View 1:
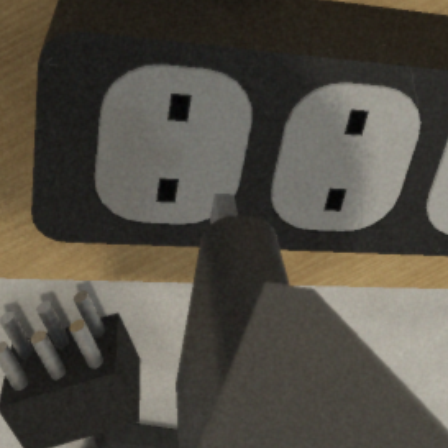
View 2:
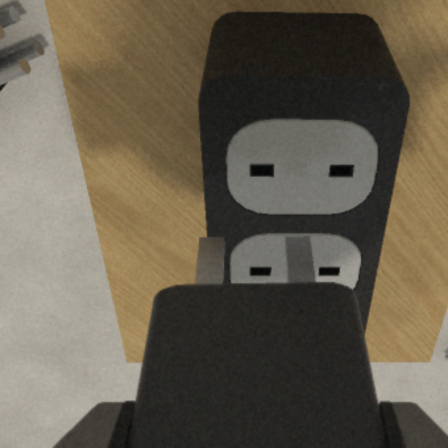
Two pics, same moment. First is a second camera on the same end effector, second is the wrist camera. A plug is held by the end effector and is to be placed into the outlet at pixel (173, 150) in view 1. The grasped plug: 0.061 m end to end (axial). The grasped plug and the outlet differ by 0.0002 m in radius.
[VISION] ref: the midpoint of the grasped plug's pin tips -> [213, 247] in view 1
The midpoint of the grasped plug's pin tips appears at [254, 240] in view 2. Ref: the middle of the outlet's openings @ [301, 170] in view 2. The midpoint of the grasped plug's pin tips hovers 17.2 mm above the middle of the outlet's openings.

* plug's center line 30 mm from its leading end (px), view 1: [229, 360]
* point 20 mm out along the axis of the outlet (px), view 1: [176, 205]
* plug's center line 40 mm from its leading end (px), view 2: [256, 389]
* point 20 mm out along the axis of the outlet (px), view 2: [306, 221]
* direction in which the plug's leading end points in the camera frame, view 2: [-0.04, -0.56, 0.82]
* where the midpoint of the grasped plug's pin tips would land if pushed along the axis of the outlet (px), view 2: [255, 196]
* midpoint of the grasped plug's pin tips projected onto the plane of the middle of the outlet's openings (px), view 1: [207, 198]

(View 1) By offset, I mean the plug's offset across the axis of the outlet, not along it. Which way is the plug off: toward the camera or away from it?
Away from the camera, 14 mm.

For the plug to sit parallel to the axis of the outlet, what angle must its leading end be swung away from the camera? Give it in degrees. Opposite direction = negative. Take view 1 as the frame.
-1

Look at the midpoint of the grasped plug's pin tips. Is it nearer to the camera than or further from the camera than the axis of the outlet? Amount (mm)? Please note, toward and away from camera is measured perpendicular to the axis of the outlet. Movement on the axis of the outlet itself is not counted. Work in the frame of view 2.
further, 9 mm

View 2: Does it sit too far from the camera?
Yes.
